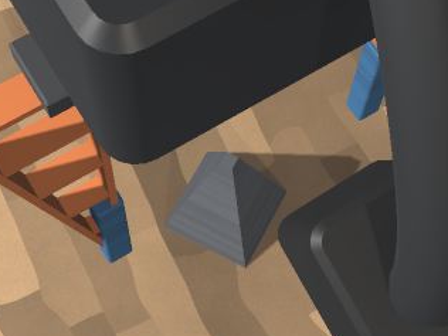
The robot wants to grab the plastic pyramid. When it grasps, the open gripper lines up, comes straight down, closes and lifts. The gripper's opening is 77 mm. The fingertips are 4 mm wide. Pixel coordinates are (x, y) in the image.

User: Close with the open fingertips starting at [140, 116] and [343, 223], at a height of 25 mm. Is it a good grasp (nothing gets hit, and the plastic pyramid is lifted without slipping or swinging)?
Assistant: Yes.
